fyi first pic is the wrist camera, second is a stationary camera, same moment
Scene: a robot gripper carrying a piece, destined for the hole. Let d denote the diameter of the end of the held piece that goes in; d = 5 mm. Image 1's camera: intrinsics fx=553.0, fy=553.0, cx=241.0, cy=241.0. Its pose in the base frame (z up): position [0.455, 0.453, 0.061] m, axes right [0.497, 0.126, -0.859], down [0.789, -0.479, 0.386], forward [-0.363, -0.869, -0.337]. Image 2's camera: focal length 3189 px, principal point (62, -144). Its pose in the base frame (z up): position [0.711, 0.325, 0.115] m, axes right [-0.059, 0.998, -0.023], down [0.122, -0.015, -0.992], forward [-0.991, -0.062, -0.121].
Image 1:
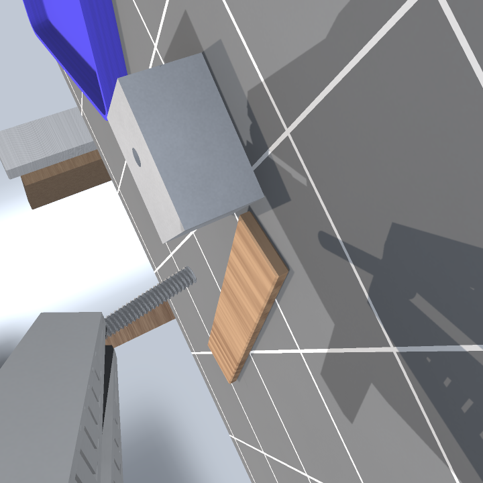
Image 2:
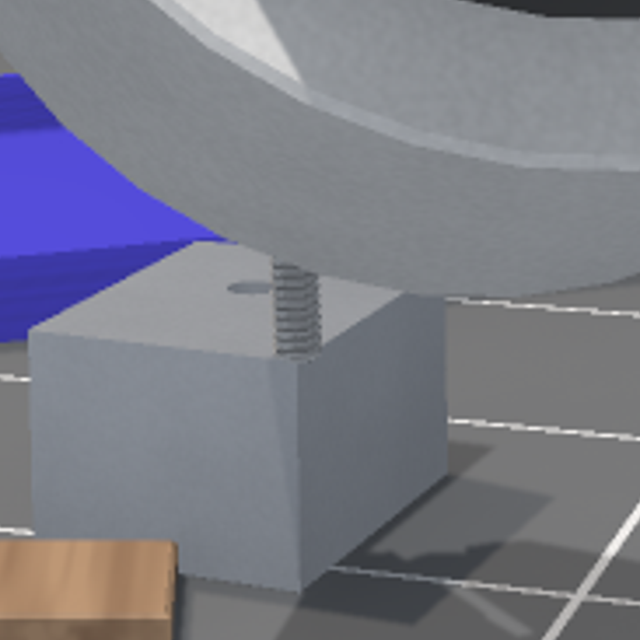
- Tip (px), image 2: (297, 353)
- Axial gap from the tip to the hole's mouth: 4.1 mm
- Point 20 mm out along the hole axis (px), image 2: (250, 111)
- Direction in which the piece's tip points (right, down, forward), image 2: [0.06, 0.97, 0.25]
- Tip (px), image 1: (191, 273)
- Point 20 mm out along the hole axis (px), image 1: (68, 181)
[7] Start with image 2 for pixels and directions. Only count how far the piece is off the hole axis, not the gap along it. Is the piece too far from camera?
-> No
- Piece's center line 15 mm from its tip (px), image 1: (139, 306)
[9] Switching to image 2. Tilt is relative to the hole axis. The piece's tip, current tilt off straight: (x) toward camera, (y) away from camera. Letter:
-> y
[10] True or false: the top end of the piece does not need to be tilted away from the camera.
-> False
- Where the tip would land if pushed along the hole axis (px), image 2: (298, 394)
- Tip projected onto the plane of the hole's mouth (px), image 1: (206, 267)
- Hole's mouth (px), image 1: (136, 157)
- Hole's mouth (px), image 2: (252, 288)
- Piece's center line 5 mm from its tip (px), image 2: (295, 306)
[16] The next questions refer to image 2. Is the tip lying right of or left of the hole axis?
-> Right
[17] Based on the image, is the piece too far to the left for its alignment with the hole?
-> No
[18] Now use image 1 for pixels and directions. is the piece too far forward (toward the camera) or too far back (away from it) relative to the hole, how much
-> too far forward, 23.8 mm
